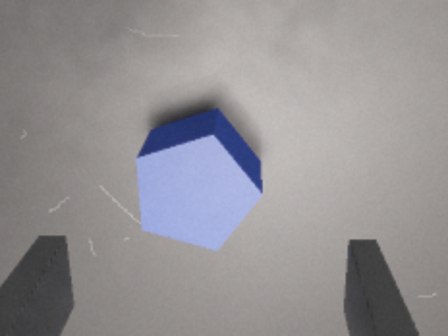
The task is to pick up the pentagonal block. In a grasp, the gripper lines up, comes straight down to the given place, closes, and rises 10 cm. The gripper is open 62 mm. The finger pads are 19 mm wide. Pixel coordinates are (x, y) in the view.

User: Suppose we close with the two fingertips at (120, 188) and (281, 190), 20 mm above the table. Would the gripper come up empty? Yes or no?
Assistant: No
